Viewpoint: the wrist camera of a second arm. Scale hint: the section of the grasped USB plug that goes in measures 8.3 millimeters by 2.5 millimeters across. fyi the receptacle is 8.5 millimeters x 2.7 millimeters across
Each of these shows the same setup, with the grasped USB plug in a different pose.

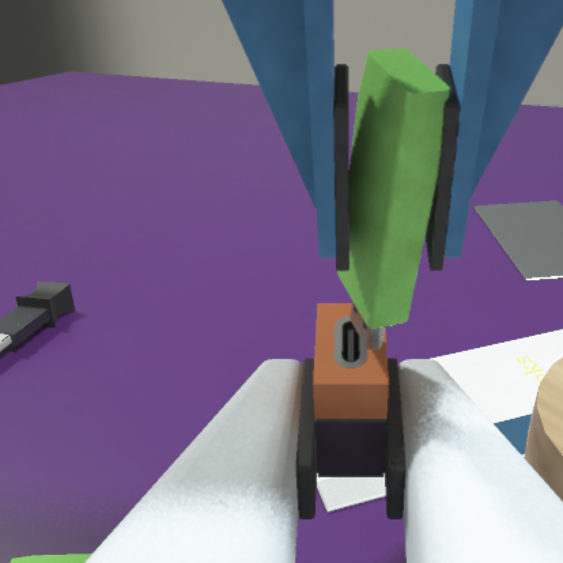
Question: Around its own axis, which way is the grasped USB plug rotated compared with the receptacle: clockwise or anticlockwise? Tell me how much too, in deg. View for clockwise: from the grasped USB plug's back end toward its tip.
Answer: anticlockwise, 22 deg
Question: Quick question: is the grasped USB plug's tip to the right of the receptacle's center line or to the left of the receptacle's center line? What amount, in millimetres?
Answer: right, 2 mm
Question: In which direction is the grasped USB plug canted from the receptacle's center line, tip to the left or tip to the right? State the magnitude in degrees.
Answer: left, 6 deg
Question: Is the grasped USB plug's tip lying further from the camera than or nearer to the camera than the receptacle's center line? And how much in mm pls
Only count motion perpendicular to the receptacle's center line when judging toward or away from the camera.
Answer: 0 mm
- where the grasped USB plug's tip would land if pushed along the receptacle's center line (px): (365, 343)
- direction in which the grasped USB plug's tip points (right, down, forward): [-0.10, 0.80, 0.59]

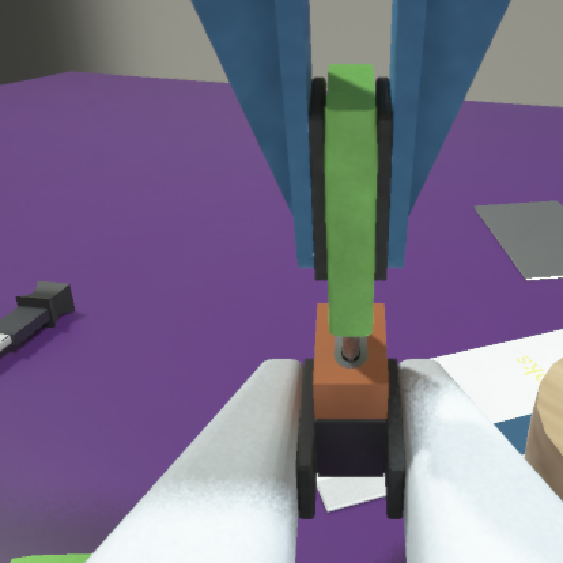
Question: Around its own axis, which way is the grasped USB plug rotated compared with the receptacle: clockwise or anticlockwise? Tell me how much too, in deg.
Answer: 0 deg
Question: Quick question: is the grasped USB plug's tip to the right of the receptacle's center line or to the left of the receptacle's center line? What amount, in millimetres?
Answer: 0 mm
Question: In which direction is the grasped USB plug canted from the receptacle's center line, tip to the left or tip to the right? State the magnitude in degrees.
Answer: 0 deg
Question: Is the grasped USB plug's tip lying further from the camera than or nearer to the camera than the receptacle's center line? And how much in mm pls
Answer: 0 mm
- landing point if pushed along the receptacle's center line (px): (350, 341)
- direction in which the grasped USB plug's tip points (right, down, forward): [0.00, 0.79, 0.62]
